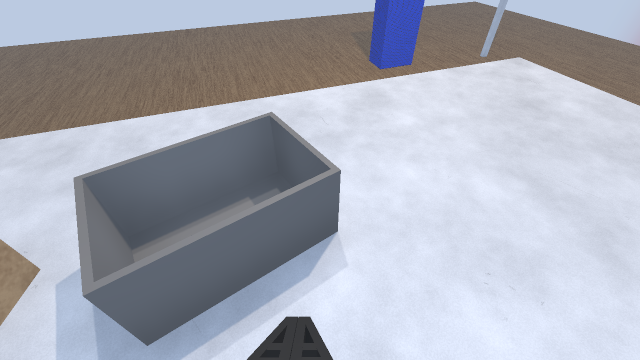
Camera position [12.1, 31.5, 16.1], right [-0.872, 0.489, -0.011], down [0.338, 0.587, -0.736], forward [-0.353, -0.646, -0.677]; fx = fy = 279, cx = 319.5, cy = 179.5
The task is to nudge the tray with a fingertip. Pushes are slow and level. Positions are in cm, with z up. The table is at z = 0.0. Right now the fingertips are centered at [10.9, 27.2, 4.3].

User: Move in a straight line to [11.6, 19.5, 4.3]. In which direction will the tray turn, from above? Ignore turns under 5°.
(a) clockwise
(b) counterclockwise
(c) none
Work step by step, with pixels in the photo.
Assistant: The push goes from [298, 325] to [226, 207].
In the photo, it goes mostly up.
The center of mass is at [223, 213]. Projected to the push's height, it's at [214, 192].
The push's line passes through the center of mass.
Pushing up, through the center of mass, slides it with almost no turn.
Answer: c

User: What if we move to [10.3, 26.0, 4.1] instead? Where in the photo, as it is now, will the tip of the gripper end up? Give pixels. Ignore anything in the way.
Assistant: [298, 294]

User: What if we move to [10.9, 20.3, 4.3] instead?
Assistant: [244, 211]

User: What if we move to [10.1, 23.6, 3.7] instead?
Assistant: [280, 255]

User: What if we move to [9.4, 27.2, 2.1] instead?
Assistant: [329, 326]

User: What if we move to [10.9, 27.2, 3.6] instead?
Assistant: [299, 331]

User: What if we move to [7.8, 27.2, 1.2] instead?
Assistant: [356, 316]

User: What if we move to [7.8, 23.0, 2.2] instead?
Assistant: [315, 244]

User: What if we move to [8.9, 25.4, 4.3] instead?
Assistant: [317, 267]
